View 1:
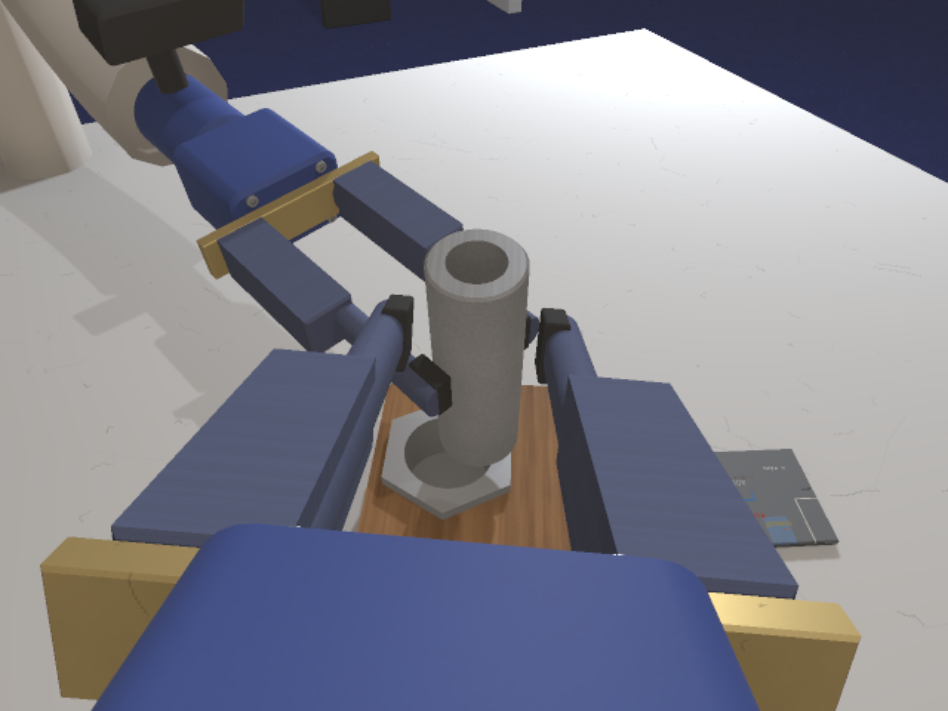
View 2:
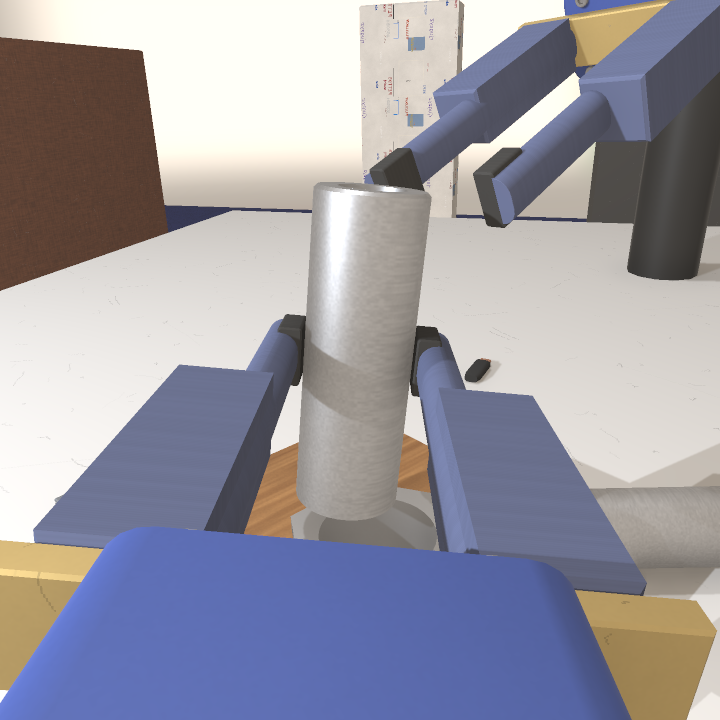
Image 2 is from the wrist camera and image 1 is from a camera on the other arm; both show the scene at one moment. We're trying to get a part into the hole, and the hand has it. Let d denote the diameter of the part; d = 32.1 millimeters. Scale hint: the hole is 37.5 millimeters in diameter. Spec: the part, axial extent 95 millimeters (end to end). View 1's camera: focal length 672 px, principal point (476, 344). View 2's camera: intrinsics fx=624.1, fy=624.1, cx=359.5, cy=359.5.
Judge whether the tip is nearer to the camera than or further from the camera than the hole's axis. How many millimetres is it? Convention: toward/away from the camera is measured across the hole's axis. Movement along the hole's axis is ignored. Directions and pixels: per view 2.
7.5 mm further
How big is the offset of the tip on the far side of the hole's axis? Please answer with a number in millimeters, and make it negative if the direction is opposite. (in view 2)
7.5
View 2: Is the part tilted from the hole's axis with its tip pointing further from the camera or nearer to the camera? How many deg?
3.4° nearer
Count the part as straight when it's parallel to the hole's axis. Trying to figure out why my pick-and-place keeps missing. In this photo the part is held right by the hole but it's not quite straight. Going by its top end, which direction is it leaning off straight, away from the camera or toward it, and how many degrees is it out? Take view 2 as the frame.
Away from the camera, 3.4°
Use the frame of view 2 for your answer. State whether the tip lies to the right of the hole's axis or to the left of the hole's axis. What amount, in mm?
9.7 mm left
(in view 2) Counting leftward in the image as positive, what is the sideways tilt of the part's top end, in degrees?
-6.1°
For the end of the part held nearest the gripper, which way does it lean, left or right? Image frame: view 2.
right
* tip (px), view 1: (478, 431)
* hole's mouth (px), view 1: (448, 450)
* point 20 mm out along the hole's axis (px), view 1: (448, 419)
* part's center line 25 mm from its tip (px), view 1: (478, 396)
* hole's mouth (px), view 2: (377, 533)
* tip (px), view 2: (346, 491)
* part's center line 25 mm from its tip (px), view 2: (352, 420)
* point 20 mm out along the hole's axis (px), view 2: (376, 479)
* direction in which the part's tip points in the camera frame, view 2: [-0.08, 0.94, 0.33]
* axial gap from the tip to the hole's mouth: 10.7 mm
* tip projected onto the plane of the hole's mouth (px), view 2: (347, 518)
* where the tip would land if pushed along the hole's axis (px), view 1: (477, 448)
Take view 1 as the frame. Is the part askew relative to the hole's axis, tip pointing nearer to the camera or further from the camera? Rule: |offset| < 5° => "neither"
further
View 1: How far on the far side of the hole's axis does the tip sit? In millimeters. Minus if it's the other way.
1.7
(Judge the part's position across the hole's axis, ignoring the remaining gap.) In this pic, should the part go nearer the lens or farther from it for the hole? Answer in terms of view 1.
Nearer
